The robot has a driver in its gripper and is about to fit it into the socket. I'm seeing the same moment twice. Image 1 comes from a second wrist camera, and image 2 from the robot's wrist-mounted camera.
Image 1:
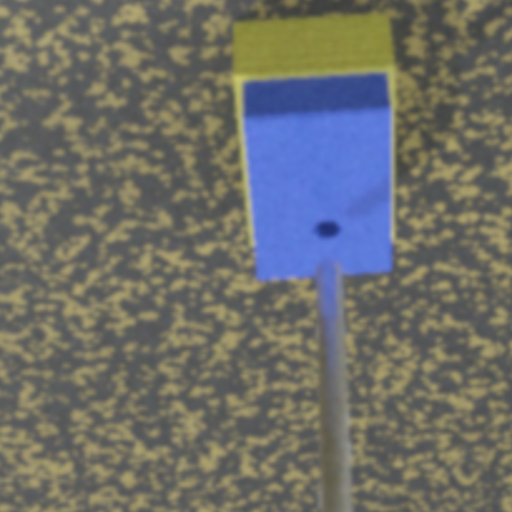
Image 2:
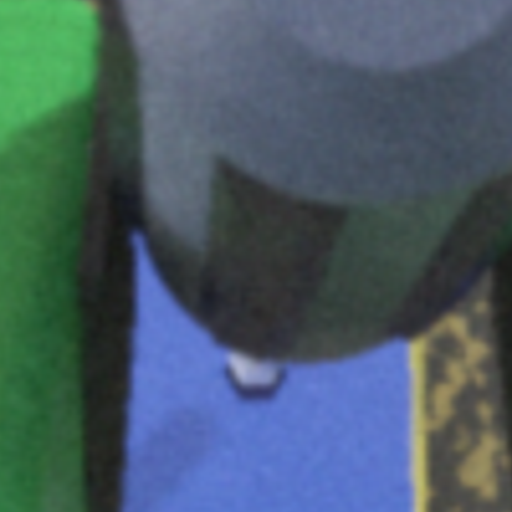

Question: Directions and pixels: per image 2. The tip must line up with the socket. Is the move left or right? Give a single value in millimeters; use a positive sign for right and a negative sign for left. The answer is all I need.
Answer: -0.1
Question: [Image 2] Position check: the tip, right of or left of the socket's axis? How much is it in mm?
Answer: Right, 0.1 mm
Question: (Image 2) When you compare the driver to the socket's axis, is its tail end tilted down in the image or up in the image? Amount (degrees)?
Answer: Down, 3 deg
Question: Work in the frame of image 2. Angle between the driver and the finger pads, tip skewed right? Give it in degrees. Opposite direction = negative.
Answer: -2
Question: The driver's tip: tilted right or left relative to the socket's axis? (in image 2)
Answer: Left
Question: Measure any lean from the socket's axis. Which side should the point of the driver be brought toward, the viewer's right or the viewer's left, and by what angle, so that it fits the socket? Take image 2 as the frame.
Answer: The viewer's right, 2°
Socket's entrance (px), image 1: (326, 229)
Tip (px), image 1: (328, 265)
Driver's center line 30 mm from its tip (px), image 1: (334, 460)
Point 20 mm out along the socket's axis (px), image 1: (335, 353)
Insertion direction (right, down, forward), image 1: [-0.07, -0.64, 0.76]
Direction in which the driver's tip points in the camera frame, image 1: [-0.04, -0.60, 0.80]
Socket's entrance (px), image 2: (256, 371)
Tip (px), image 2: (256, 358)
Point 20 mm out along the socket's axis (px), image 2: (253, 325)
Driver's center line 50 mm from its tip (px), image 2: (281, 273)
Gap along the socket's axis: 6.2 mm
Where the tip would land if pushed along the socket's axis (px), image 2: (257, 372)
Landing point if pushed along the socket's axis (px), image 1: (326, 229)
